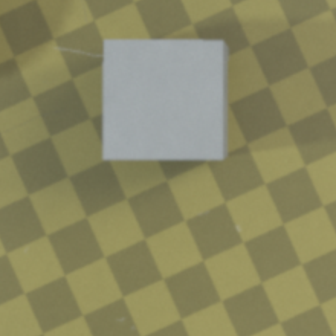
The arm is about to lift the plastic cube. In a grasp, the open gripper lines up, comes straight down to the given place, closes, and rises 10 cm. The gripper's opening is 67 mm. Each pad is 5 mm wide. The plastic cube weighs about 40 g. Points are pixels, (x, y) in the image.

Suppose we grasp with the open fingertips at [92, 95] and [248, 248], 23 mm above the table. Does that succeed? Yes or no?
No
